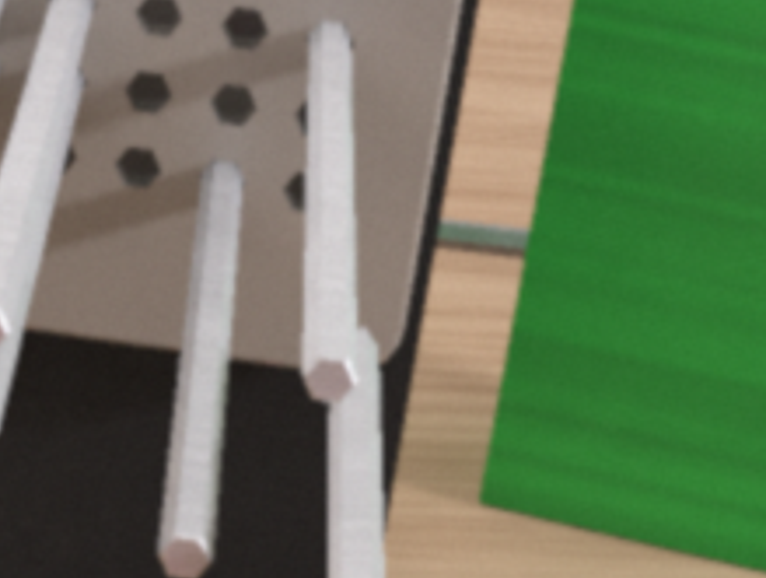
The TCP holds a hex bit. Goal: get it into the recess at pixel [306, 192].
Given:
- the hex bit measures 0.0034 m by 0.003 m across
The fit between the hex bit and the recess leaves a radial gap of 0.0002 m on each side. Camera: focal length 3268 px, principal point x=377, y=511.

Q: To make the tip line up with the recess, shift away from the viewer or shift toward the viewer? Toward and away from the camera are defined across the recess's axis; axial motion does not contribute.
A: away

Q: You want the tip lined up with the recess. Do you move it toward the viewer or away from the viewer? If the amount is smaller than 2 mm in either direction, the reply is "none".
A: away

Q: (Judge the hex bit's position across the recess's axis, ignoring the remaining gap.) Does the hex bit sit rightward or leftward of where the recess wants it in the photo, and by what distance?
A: Rightward, 3.8 mm

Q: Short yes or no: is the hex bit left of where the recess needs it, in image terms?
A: No

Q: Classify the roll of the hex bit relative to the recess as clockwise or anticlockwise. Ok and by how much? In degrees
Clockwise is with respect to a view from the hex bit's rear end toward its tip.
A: anticlockwise, 10 degrees
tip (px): x=354, y=346
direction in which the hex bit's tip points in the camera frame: [-0.01, -0.40, 0.92]
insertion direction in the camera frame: [-0.01, -0.40, 0.92]
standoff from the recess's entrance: 44.1 mm
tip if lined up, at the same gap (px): x=301, y=382
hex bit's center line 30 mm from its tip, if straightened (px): x=357, y=513
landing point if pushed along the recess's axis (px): x=350, y=161
